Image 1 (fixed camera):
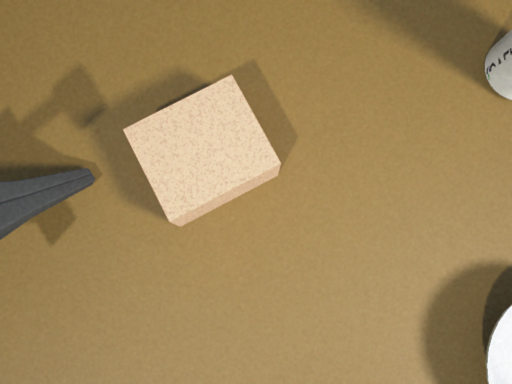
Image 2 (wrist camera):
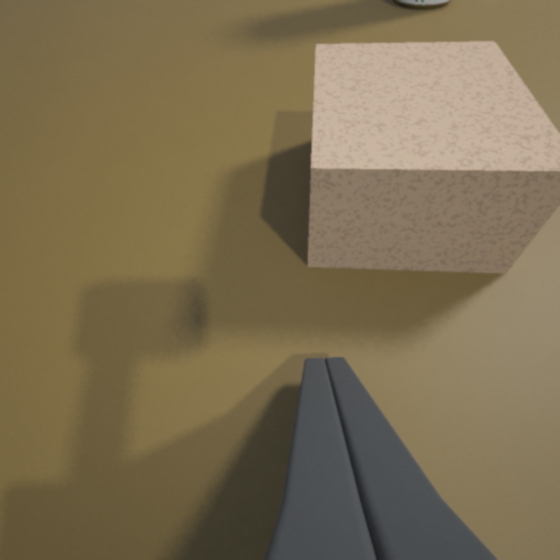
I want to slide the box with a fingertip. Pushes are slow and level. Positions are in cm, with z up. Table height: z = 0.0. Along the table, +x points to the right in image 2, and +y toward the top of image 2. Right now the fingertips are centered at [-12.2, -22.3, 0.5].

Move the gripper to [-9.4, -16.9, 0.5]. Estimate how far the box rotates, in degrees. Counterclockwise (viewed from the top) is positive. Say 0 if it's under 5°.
0

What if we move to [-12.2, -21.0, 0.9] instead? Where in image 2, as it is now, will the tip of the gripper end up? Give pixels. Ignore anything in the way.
[321, 321]

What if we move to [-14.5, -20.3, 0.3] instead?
[251, 315]

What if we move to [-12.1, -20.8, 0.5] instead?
[325, 322]

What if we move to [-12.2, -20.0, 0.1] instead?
[318, 309]
